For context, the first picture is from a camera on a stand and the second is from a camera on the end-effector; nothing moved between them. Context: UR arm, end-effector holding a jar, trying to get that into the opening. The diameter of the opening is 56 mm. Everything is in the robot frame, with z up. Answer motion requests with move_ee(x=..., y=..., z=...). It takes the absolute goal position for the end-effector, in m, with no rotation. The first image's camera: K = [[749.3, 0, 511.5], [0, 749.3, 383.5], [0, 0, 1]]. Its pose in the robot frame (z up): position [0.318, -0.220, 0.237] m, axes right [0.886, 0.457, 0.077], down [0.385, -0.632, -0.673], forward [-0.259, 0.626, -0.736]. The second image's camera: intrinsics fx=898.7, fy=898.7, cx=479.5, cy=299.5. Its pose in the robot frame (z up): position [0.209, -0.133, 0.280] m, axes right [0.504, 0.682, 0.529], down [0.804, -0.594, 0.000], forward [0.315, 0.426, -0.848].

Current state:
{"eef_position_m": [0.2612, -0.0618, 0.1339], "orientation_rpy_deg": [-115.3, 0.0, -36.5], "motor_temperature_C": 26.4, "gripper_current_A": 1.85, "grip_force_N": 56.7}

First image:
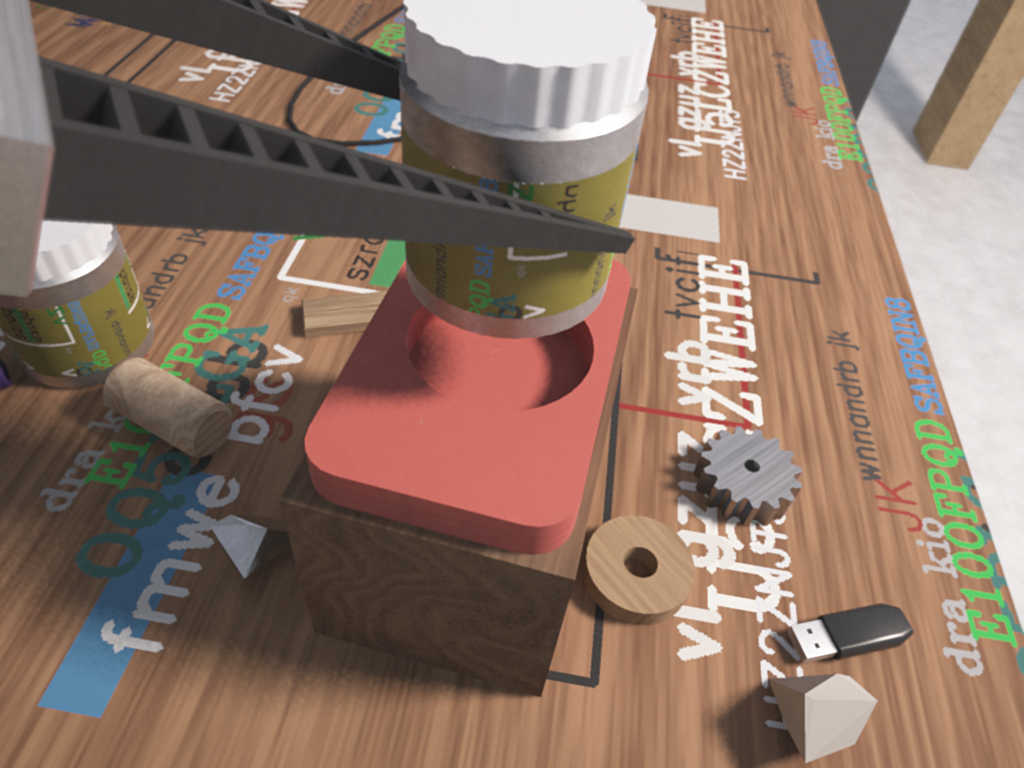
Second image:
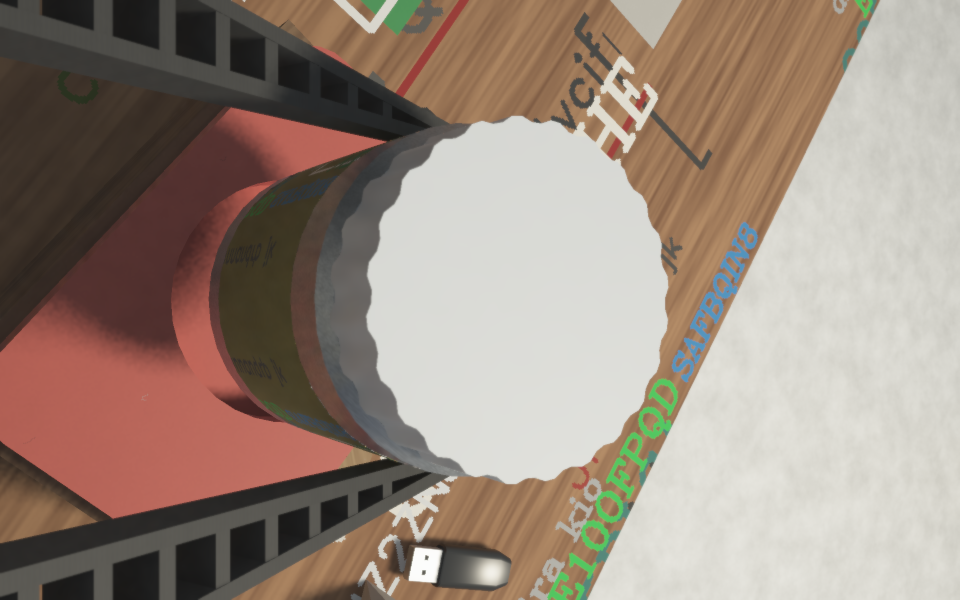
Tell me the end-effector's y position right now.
-0.0618 m
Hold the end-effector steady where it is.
move_ee(x=0.2612, y=-0.0618, z=0.1339)
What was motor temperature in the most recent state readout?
26.4 C
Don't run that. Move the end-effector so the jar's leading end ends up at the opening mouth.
move_ee(x=0.2614, y=-0.0619, z=0.1092)
